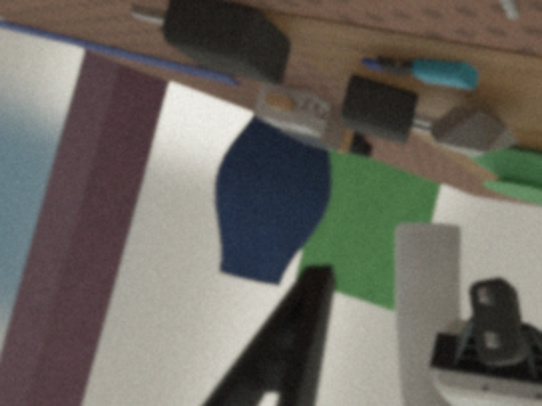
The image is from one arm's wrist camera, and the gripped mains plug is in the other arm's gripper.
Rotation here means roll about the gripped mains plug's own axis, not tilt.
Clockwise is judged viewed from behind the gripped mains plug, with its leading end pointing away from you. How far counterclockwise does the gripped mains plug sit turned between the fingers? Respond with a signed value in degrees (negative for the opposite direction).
-17.7

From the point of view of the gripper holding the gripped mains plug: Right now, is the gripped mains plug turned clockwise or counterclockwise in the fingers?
clockwise

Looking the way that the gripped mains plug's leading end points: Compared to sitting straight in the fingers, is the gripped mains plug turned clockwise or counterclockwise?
clockwise

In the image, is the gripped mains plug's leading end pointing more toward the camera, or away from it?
toward
